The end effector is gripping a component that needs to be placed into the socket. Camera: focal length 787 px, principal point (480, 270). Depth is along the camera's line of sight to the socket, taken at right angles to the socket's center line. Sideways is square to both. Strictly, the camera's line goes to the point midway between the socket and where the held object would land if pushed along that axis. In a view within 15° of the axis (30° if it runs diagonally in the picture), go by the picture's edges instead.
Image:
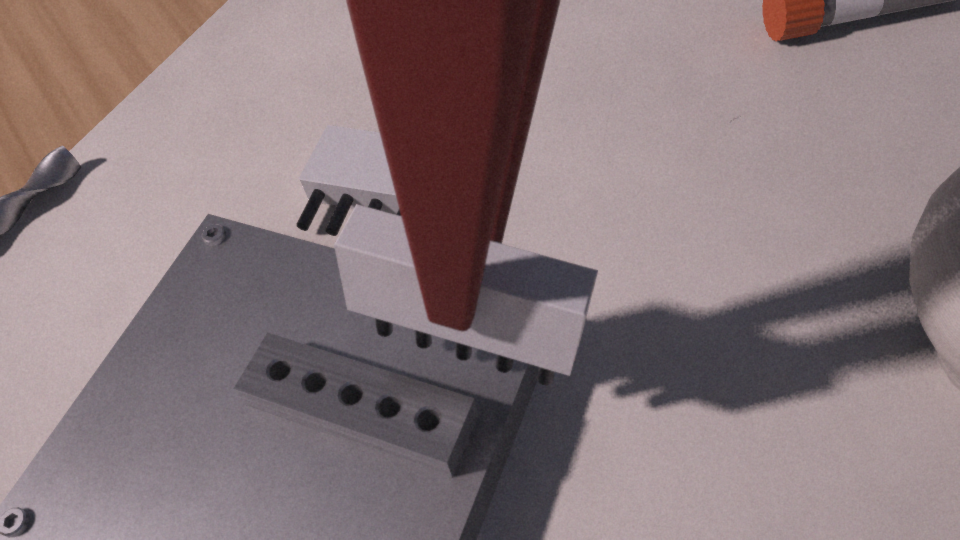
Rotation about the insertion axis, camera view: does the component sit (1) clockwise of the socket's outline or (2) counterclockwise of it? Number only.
2
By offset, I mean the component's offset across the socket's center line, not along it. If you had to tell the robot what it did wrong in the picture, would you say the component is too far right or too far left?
I'd say it's too far right.
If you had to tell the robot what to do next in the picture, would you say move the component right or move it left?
I'd say move it left.
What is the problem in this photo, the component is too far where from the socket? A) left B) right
B
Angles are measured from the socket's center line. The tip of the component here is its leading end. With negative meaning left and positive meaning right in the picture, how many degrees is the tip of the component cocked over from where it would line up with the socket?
-7°
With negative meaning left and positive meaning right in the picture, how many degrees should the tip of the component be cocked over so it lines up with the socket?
7°
